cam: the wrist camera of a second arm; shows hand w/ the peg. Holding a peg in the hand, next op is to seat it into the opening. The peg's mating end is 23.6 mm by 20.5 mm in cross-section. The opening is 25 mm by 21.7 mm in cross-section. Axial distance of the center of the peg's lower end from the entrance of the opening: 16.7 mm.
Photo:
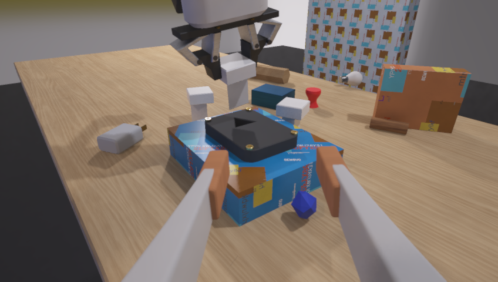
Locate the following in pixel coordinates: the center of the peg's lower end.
[235, 104]
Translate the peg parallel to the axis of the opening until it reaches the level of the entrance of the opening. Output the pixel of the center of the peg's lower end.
[236, 118]
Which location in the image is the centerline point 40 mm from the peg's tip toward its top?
[232, 68]
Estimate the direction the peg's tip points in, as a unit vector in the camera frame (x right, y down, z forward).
[0.04, 0.79, 0.62]
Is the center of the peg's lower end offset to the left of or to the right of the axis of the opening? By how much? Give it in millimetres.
Left, 6.2 mm
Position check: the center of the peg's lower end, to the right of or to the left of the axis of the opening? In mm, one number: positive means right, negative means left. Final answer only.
-6.2
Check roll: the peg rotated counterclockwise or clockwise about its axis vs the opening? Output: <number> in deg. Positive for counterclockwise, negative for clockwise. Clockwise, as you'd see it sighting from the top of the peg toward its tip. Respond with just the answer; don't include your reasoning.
-2
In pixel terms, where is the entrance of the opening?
[241, 121]
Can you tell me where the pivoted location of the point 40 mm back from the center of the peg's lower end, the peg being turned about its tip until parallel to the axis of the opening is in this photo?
[234, 65]
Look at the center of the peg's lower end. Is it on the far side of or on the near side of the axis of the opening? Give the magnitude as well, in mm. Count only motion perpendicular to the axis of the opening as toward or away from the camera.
Hard to tell from this view: probably between 4.0 mm to the far side and 15.0 mm to the far side. A closer look or another angle would help.
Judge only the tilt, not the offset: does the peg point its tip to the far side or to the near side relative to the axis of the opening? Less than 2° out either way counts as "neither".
Far side
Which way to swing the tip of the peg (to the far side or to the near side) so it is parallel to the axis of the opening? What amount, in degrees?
Near side, 11°
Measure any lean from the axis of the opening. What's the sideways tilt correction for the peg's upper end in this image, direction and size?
Right, 3°
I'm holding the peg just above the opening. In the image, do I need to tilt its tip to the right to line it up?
No
